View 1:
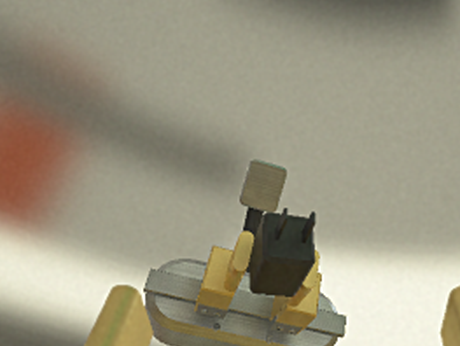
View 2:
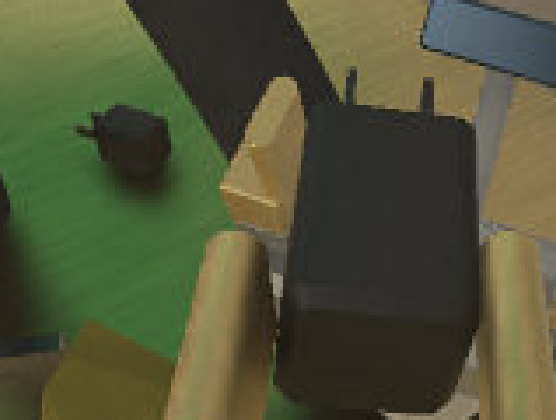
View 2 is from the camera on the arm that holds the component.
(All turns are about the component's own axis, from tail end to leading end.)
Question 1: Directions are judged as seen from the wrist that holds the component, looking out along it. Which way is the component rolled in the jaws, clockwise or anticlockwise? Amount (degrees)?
Clockwise, 9°
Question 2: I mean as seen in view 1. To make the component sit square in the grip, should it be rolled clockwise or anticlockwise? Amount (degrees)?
Clockwise, 9°
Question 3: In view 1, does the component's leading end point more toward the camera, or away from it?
Toward
